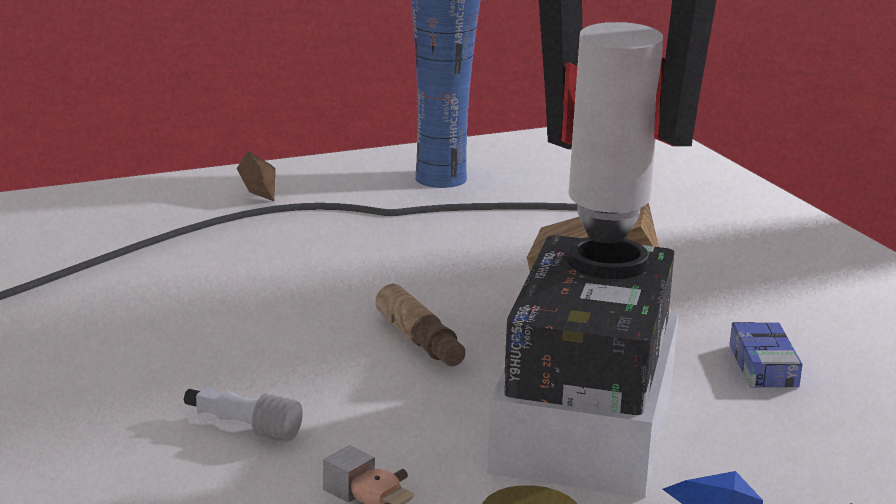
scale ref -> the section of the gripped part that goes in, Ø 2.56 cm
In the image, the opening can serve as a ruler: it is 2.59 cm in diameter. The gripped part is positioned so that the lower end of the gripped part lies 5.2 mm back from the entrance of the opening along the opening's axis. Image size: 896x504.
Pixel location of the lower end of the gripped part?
(606,236)

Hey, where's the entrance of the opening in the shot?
(608,250)

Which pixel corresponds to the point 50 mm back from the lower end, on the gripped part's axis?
(615,120)

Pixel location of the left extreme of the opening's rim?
(577,248)

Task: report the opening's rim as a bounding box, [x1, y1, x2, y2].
[577, 238, 640, 263]

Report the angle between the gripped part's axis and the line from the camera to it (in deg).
68°

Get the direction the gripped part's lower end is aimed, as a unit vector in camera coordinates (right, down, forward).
[-0.02, 0.92, 0.39]

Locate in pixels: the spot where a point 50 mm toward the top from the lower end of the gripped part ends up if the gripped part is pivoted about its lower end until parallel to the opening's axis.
(615,120)

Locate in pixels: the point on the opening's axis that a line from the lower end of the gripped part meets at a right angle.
(609,238)

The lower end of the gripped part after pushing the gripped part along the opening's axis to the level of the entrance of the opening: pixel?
(605,247)

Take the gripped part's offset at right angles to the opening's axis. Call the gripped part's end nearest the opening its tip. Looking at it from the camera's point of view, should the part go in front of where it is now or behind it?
front

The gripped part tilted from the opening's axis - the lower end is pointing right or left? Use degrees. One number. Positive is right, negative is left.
0
